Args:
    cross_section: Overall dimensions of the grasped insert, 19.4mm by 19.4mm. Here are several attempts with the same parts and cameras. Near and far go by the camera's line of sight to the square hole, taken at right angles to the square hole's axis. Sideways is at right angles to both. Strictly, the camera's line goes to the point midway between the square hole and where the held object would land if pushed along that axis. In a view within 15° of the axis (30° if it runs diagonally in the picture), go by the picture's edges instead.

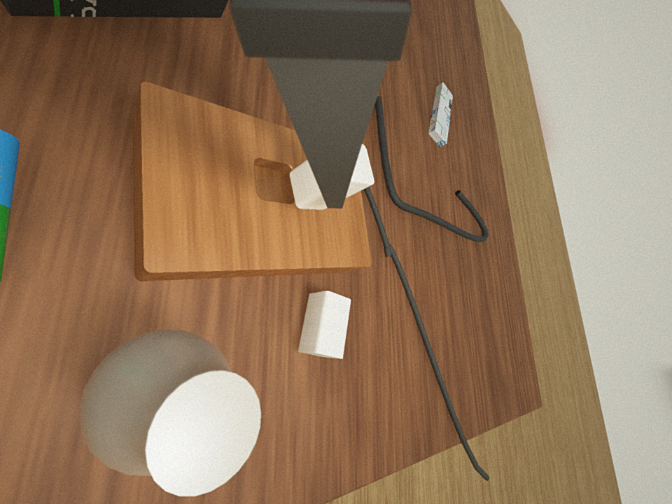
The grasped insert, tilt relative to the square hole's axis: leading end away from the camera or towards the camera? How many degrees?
Towards, 4°
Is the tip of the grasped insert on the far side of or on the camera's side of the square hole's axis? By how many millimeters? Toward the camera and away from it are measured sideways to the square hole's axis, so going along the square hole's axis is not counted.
Far side, 4.4 mm
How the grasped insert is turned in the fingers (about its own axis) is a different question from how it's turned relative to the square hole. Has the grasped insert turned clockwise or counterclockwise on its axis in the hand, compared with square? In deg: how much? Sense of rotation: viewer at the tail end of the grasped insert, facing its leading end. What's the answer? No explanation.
Counterclockwise, 17°
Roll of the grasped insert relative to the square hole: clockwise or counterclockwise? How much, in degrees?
Counterclockwise, 6°
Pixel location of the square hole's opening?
(276, 180)

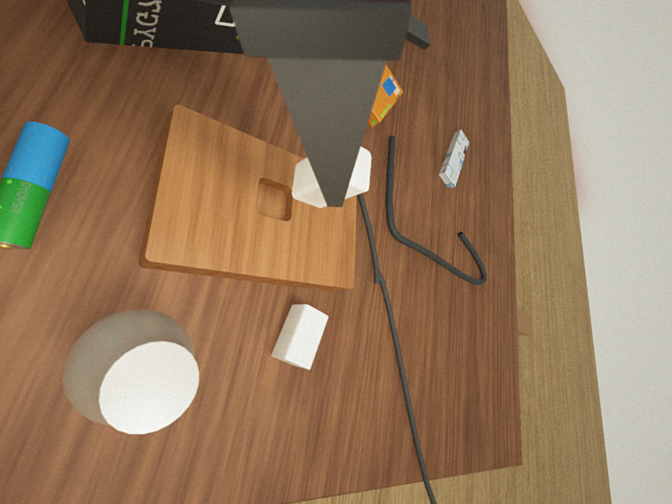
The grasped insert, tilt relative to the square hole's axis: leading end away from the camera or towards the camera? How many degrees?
Away, 2°
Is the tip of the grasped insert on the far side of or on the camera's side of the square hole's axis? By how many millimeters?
Far side, 2.6 mm
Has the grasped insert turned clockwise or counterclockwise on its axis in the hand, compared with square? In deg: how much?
0°
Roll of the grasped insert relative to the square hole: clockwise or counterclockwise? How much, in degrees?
Clockwise, 2°
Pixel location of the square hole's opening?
(276, 199)

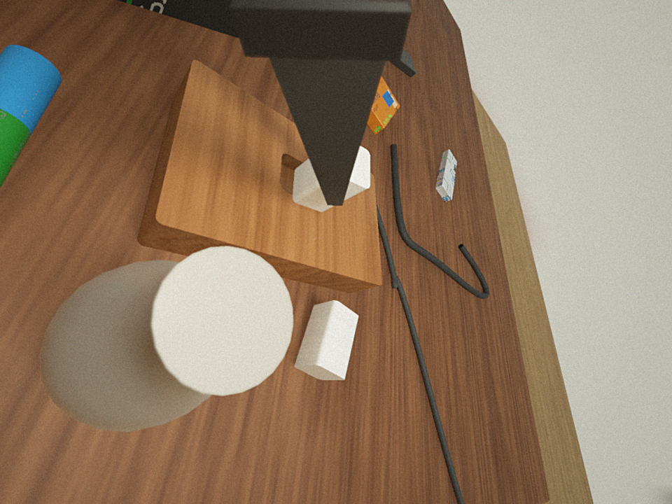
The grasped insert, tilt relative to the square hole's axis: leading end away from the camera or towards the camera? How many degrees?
Away, 8°
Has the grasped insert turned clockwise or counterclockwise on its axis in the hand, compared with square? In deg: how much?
0°
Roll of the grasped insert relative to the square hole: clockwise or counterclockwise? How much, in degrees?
Counterclockwise, 1°
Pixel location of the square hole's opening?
(300, 178)
